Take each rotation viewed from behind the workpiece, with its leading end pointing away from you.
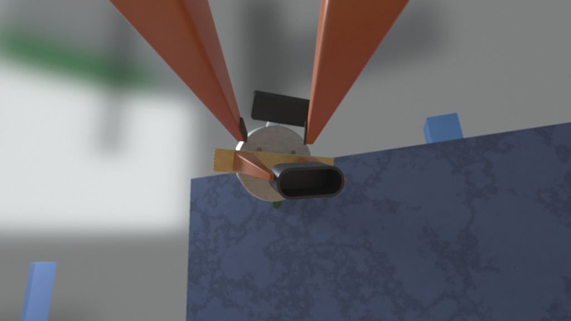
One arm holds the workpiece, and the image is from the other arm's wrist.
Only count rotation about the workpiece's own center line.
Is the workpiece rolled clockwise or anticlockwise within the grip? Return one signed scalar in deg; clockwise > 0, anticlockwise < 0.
+7

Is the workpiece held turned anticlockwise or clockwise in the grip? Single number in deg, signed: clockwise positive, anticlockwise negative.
+7
